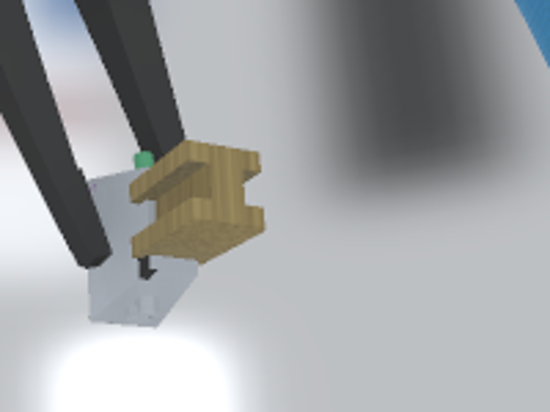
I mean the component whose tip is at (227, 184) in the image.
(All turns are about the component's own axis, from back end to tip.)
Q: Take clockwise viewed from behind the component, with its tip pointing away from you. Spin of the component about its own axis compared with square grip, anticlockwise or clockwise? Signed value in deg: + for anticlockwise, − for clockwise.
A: +16

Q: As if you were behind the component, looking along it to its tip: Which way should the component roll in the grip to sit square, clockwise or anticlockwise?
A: Clockwise
